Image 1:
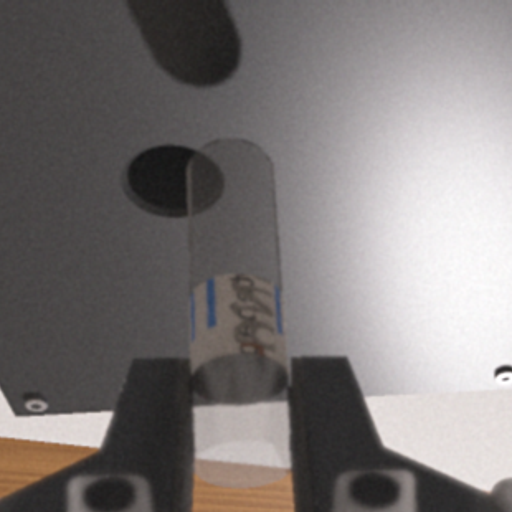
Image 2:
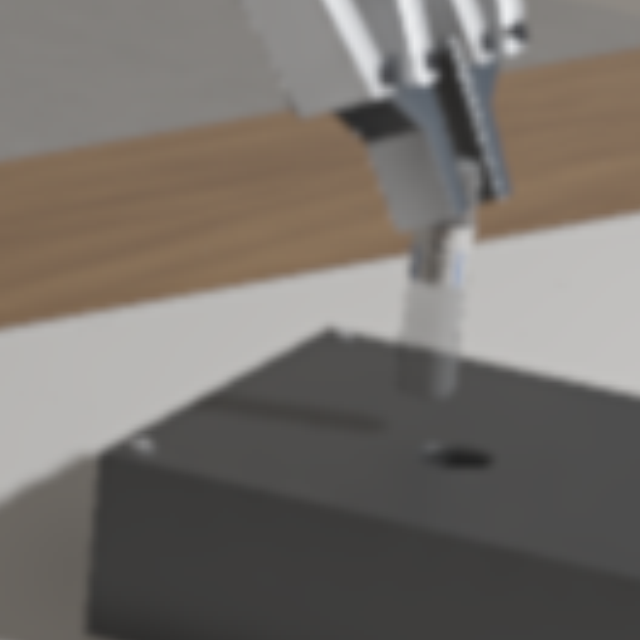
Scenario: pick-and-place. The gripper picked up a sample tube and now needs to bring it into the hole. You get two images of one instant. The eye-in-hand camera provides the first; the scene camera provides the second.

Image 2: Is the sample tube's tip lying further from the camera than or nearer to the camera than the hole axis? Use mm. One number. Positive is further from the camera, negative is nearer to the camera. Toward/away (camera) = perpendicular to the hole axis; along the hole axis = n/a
+12.1
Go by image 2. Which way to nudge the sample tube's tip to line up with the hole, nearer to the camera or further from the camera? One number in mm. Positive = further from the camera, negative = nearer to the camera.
-12.1
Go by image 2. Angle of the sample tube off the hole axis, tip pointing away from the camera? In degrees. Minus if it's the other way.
-1
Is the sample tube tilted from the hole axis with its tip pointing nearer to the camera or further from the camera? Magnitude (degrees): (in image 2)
1 deg nearer
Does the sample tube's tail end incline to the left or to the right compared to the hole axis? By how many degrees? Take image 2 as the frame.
1 deg right
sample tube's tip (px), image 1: [230, 166]
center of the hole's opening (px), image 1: [172, 183]
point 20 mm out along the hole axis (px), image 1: [170, 299]
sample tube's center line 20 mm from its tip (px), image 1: [236, 295]
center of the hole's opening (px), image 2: [454, 456]
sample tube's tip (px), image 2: [423, 390]
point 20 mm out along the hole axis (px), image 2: [466, 350]
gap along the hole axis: 8.0 mm
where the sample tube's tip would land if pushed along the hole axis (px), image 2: [419, 431]
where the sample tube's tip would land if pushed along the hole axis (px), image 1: [229, 120]
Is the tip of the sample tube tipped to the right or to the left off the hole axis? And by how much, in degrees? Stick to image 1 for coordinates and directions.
1 deg left
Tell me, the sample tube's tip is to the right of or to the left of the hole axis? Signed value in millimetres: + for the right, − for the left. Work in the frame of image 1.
+7.6
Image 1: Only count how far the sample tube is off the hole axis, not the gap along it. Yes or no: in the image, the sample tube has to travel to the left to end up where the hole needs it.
Yes
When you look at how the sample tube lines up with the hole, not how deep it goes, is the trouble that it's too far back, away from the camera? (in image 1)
No
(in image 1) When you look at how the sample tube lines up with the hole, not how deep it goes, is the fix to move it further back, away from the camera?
Yes
